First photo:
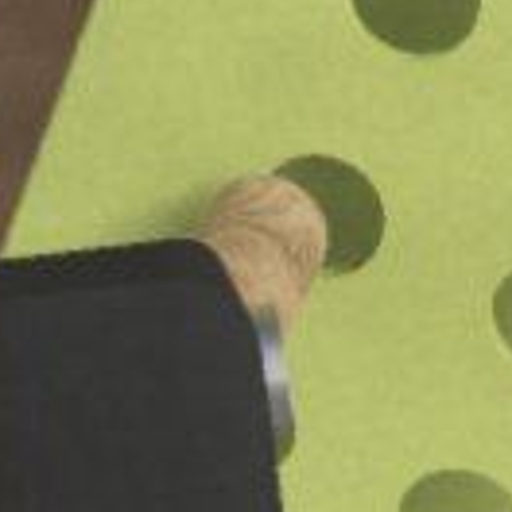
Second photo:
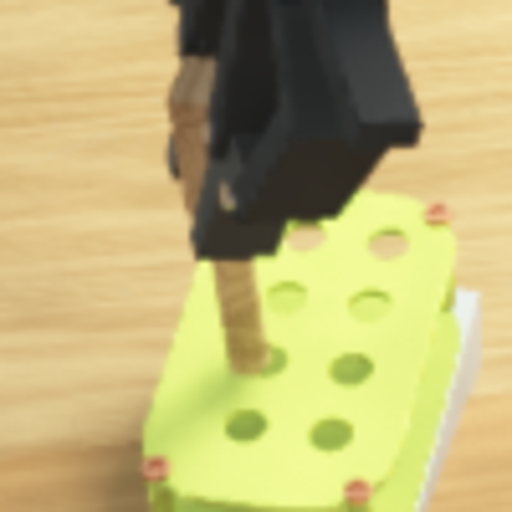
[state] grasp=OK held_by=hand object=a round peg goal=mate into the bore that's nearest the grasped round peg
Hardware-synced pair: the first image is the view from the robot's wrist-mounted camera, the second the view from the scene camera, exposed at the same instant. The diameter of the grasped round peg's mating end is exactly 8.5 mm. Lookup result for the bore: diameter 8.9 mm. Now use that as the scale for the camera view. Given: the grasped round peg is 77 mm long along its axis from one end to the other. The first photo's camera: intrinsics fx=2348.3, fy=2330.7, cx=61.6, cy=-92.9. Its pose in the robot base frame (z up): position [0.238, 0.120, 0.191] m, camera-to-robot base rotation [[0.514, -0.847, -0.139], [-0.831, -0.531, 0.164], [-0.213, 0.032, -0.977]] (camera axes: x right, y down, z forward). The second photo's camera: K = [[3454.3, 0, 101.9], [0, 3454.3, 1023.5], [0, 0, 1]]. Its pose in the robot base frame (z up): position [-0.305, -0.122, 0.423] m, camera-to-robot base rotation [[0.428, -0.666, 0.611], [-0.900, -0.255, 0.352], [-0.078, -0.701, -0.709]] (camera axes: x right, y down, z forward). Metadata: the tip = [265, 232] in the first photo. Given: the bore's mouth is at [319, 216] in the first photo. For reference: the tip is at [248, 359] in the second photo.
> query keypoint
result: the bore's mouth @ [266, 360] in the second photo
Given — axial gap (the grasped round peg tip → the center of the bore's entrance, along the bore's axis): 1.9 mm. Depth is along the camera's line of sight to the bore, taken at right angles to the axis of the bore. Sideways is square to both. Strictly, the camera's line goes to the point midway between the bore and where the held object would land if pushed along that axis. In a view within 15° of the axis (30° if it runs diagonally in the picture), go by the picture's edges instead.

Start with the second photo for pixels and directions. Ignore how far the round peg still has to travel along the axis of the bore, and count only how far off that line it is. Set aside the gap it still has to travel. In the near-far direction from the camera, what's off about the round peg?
It's too near the camera.

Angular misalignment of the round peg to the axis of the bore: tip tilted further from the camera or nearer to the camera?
Further

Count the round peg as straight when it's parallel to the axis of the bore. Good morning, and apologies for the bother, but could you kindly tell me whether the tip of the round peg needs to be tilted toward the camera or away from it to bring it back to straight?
Toward

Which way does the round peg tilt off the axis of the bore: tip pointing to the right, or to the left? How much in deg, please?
1° right

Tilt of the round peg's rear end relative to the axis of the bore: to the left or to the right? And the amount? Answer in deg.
1° left
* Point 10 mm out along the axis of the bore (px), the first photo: [290, 271]
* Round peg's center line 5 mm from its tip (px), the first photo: [248, 264]
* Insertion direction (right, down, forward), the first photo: [0.29, -0.22, 0.93]
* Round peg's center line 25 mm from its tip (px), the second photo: [234, 274]
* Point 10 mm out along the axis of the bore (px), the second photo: [261, 324]
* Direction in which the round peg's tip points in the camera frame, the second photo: [0.14, 0.48, 0.87]
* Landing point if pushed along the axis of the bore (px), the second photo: [249, 366]
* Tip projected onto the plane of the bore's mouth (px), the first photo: [271, 222]
